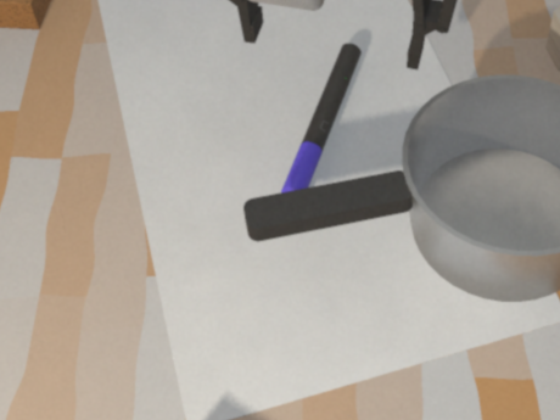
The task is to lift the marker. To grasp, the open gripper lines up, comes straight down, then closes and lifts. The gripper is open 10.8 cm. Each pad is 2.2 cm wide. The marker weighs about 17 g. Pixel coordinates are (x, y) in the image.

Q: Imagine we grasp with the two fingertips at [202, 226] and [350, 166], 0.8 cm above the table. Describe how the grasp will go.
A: It slips out as the fingers close.
